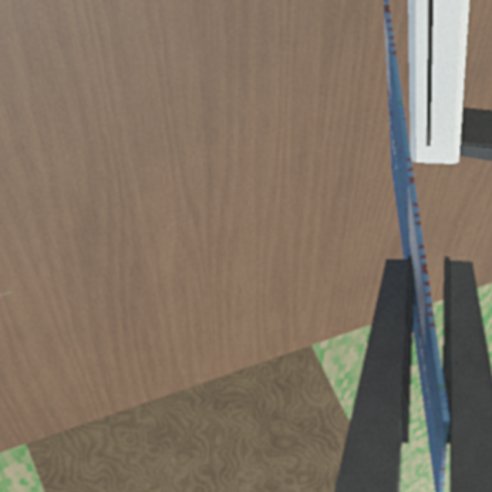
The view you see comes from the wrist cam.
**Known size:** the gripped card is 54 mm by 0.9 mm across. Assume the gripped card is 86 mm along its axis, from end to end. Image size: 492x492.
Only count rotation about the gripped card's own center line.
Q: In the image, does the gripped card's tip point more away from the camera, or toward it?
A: Away
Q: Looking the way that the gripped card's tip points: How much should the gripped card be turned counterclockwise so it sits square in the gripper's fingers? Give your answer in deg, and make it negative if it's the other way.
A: 0
